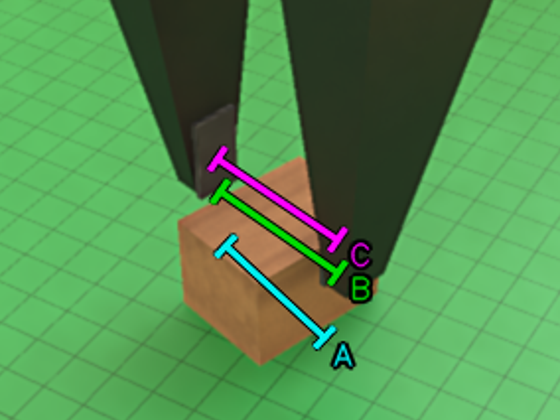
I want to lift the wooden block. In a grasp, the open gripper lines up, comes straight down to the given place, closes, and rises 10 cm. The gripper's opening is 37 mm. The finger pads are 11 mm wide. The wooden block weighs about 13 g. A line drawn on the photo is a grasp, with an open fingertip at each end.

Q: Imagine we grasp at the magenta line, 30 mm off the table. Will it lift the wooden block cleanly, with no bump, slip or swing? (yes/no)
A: no
